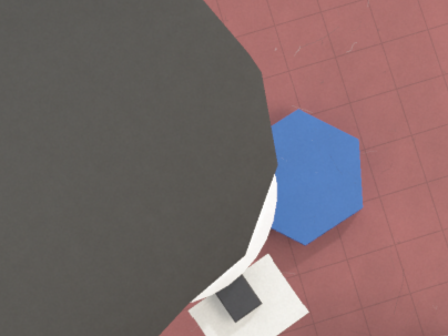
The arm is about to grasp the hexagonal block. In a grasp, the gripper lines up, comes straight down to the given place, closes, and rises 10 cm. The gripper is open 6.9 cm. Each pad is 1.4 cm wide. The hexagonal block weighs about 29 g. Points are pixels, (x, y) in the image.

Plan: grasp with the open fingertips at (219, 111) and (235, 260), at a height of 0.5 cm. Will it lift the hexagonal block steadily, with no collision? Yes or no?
No
